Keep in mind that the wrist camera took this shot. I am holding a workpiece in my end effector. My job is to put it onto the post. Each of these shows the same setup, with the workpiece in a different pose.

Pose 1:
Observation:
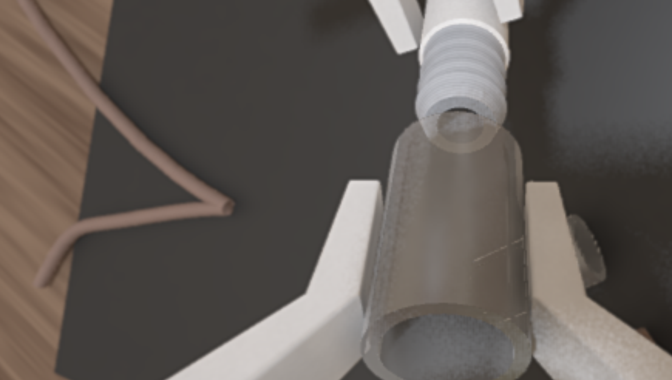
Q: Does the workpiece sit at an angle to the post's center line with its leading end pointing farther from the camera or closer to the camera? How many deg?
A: 0 degrees
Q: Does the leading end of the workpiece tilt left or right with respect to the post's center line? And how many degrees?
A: 0 degrees
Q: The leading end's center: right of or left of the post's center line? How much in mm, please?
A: left, 0.1 mm
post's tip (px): [460, 125]

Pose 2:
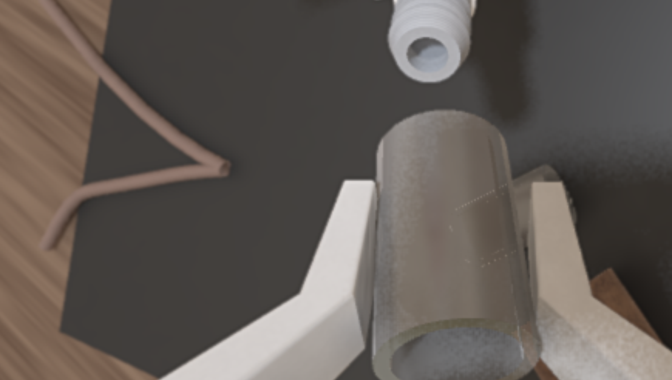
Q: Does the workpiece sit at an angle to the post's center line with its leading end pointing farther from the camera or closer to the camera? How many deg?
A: closer, 4 degrees
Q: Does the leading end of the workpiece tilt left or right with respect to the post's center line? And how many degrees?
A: left, 7 degrees
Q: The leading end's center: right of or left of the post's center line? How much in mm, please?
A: right, 4.3 mm
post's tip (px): [427, 55]

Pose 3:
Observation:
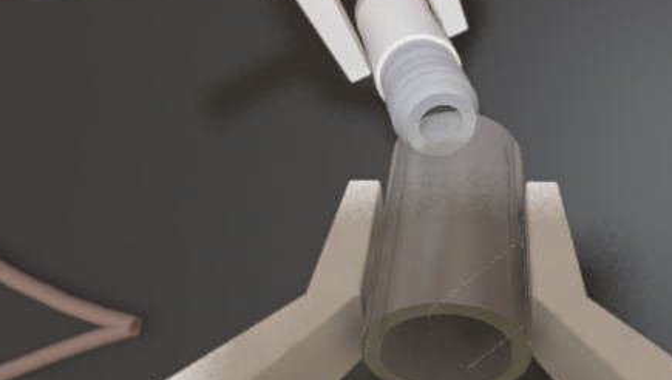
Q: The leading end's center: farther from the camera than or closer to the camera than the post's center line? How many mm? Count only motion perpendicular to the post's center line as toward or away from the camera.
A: farther, 0.2 mm
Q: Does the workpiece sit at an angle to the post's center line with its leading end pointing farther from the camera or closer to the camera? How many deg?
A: closer, 4 degrees
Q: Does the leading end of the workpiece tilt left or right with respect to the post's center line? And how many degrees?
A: right, 18 degrees
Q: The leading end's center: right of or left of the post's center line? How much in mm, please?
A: 0.0 mm
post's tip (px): [441, 125]

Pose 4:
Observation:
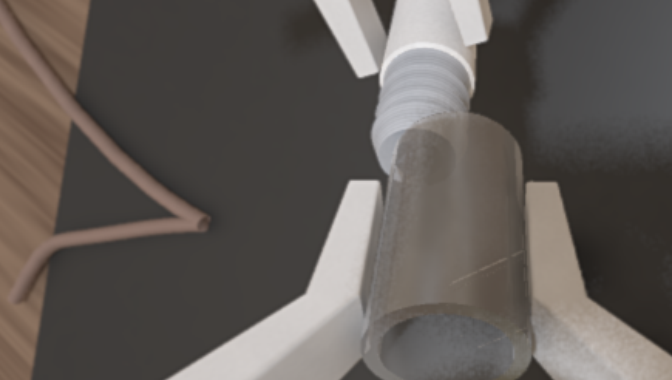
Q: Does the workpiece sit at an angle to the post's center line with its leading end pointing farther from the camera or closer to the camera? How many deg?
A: 0 degrees
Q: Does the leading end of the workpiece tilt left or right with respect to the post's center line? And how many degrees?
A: 0 degrees
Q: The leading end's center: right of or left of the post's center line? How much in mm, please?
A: right, 6.2 mm
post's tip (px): [417, 158]

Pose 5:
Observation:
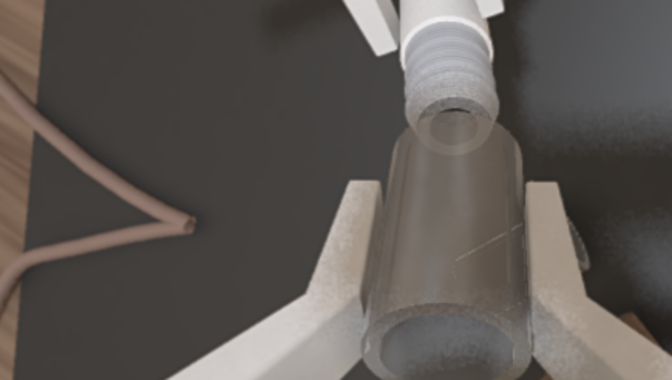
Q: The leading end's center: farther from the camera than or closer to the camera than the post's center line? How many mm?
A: farther, 1.7 mm
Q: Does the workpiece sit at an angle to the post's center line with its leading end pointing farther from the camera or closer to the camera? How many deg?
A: farther, 1 degree
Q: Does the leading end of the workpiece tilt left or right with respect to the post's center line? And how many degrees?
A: right, 6 degrees
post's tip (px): [454, 127]

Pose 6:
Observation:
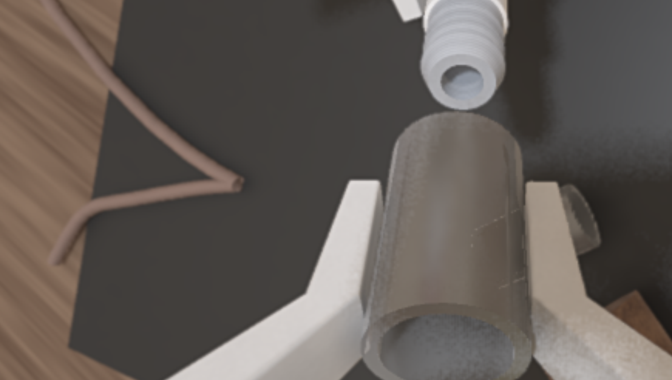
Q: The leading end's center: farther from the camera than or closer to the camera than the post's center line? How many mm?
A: 0.0 mm
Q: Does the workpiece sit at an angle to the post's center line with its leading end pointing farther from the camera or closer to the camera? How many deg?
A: 0 degrees
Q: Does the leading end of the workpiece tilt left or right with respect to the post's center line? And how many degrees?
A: 0 degrees
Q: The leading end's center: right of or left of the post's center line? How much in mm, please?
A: 0.0 mm
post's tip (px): [462, 82]
